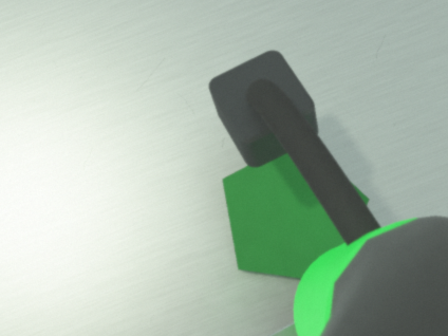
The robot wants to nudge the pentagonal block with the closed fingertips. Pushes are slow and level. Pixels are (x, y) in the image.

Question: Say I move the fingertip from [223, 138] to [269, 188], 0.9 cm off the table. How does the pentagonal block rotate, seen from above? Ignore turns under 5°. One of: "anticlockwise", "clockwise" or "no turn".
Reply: no turn
